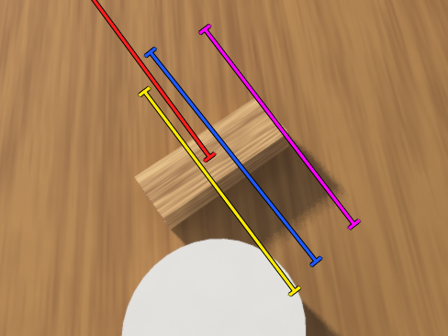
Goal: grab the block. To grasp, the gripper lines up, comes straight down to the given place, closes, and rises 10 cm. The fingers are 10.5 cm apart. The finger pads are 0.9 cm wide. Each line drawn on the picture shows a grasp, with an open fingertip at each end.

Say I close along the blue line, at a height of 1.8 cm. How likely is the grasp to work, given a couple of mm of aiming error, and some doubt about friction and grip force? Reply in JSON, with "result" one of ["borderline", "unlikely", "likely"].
{"result": "unlikely"}
